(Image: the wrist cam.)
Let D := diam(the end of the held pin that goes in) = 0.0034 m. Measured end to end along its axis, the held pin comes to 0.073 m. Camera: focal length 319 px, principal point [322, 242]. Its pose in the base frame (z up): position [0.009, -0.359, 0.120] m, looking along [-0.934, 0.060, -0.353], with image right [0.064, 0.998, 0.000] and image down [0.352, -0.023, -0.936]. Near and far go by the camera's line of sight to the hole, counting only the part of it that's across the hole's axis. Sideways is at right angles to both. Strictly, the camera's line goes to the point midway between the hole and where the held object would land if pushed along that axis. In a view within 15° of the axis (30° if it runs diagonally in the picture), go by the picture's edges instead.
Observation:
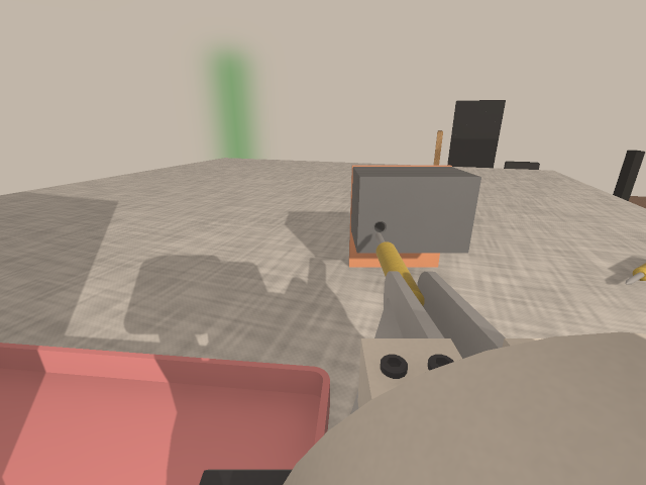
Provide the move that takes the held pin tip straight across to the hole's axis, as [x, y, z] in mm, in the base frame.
[0.1, 2.3, 1.5]

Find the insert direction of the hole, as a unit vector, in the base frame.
[-1.00, 0.06, 0.00]

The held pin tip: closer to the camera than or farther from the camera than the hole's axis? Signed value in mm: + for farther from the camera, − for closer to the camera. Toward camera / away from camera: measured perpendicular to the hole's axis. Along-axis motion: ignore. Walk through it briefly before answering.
Tip at [376, 232], hole at [379, 227]
Gap along the axis ≈ 4.5 mm
Pushed straight in, it lands at [375, 230]
Its miss has a component of 0.4 px farther from the camera
Scale that way ≈ 1.68 px/mm
Offset = 0.4 / 1.68 = 0.2 mm
So: 0.2

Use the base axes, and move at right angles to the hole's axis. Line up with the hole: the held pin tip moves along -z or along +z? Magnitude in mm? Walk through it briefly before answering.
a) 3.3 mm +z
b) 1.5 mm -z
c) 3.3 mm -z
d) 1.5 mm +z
Move right ≈ 2.8 mm, along [0.06, 0.87, 0.48]
Move farther from the camera ≈ -0.2 mm, along [0.03, 0.48, -0.88]
z: 2.8 × 0.48 + -0.2 × -0.88 = 1.5 mm
So: d

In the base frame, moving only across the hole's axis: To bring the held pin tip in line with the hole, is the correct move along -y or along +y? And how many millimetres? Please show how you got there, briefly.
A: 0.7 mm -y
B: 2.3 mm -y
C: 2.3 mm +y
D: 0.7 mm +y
Move right ≈ 2.8 mm, along [0.06, 0.87, 0.48]
Move farther from the camera ≈ -0.2 mm, along [0.03, 0.48, -0.88]
y: 2.8 × 0.87 + -0.2 × 0.48 = 2.3 mm
So: C

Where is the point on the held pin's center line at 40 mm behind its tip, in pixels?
[391, 263]

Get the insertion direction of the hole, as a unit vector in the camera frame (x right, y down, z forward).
[0.00, -0.35, 0.94]

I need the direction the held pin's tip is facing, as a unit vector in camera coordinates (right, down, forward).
[0.00, -0.35, 0.94]

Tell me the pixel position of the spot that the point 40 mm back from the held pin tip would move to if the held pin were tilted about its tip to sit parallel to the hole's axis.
[391, 263]
